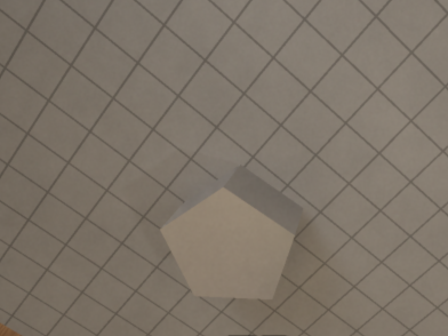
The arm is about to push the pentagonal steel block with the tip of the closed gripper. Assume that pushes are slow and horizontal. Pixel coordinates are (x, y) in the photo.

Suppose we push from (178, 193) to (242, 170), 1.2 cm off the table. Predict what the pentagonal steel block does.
It slides, and turns clockwise by about 10° (seen from above).
